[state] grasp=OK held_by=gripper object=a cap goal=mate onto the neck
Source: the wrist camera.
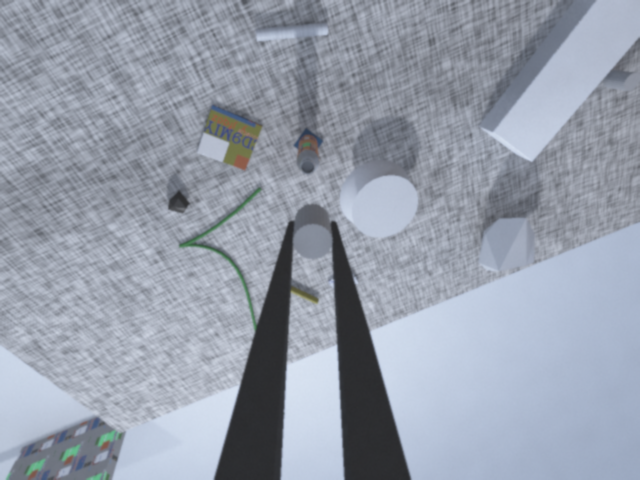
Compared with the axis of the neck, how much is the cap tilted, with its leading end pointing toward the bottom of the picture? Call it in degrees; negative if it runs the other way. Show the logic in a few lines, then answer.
Leading end at (312, 219)
20 mm back along its center line: (312, 239)
If it were straight, that would be at (312, 237)
The difference has a component of 2.0 px toward the bottom of the picture
At about 2.23 px/mm, that's 2.0 / 2.23 = 0.9 mm
Its tail end leans asin(0.9 / 20) = 3° that way, so its leading end points toward the top of the picture
Answer: -3
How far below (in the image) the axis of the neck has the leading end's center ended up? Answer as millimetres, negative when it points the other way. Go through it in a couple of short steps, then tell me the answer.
Leading end at (312, 219), neck at (307, 167)
Gap along the axis ≈ 87.4 mm
Pushed straight on, it lands at (311, 173)
Its miss has a component of 6.2 px toward the bottom of the picture
Scale that way ≈ 1.45 px/mm
Offset = 6.2 / 1.45 = 4.3 mm
Answer: 4.3
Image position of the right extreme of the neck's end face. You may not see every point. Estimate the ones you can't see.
(315, 167)
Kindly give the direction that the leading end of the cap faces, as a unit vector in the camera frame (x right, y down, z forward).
[-0.01, -0.45, 0.90]
